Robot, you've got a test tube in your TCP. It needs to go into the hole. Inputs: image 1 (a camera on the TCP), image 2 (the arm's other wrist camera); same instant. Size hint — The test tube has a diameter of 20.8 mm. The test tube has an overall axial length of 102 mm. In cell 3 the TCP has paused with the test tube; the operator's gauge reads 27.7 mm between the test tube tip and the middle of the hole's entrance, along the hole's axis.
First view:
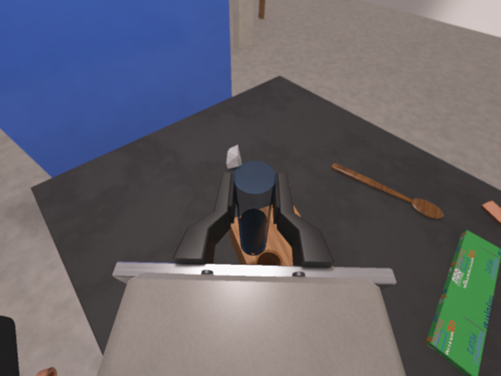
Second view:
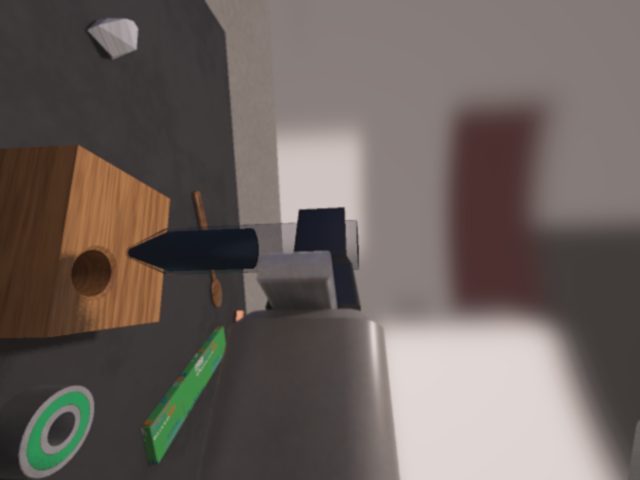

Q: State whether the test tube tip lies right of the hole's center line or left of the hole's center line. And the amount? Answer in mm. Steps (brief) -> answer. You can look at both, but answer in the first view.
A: Leading end at (253, 251), hole at (269, 263)
Gap along the axis ≈ 27.7 mm
Pushed straight in, it lands at (251, 262)
Its miss has a component of 17.1 px left
Scale that way ≈ 1.05 px/mm
Offset = 17.1 / 1.05 = 16.3 mm
=> left, 16.3 mm
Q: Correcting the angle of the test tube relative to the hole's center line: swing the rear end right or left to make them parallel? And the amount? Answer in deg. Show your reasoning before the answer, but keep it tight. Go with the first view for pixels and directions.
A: Leading end at (253, 251)
50 mm back along its center line: (253, 224)
If it were straight, that would be at (256, 223)
The difference has a component of 2.6 px left
At about 1.48 px/mm, that's 2.6 / 1.48 = 1.8 mm
Its rear end leans asin(1.8 / 50) = 2° that way, so its leading end points right
=> right, 2 degrees
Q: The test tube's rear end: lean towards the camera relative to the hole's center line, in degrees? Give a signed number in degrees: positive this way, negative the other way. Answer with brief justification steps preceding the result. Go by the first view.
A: Leading end at (253, 251)
50 mm back along its center line: (253, 224)
If it were straight, that would be at (256, 223)
The difference has a component of 1.8 px closer to the camera
At about 1.32 px/mm, that's 1.8 / 1.32 = 1.4 mm
Its rear end leans asin(1.4 / 50) = 2° that way, so its leading end points farther from the camera
=> 2
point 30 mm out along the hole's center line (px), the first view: (272, 251)
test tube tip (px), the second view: (130, 252)
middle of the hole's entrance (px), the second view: (96, 272)
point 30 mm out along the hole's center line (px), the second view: (154, 271)
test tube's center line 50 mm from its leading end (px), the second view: (237, 248)
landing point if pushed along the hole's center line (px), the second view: (71, 254)
